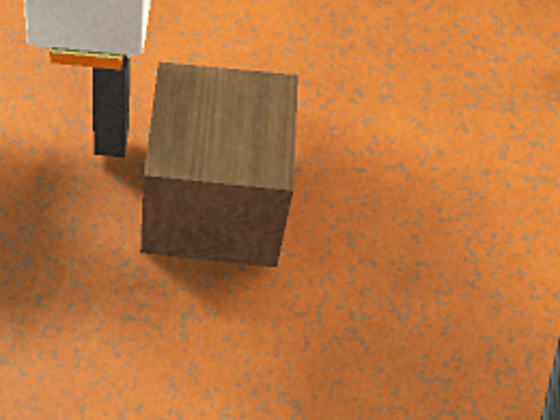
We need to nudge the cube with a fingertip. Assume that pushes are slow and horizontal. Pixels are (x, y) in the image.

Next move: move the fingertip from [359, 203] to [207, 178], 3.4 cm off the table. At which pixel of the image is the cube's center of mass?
[218, 165]

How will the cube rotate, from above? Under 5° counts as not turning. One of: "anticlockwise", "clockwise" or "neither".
clockwise
